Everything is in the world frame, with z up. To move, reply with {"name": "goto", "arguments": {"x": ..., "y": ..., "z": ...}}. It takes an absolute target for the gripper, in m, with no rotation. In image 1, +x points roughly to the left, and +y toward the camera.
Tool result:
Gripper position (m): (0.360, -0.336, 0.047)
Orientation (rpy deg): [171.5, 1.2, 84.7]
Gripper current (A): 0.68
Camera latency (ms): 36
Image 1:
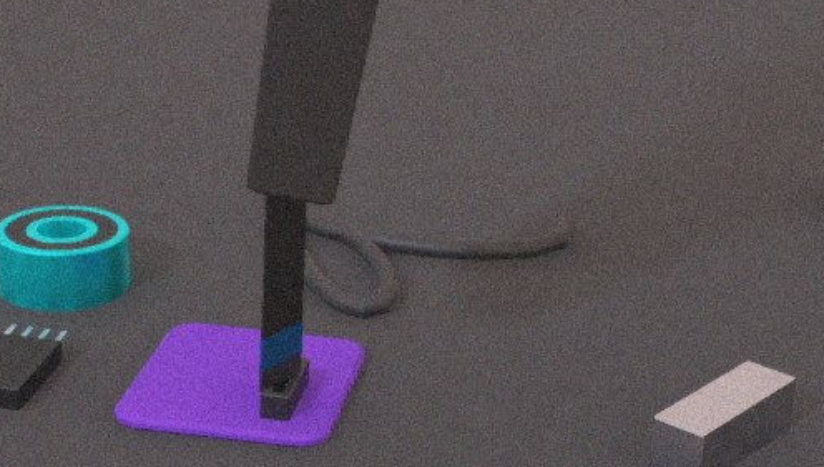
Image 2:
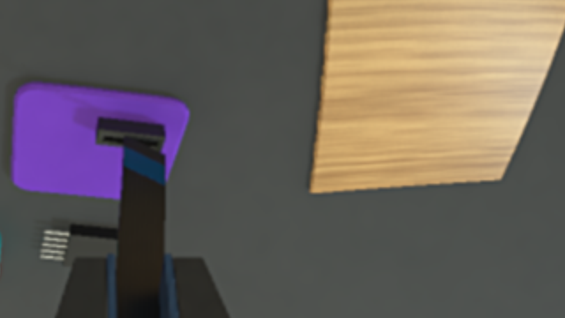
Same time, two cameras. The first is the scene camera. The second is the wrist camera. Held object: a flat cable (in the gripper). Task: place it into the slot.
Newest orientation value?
[171.5, 1.2, 84.7]
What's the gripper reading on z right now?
0.047 m
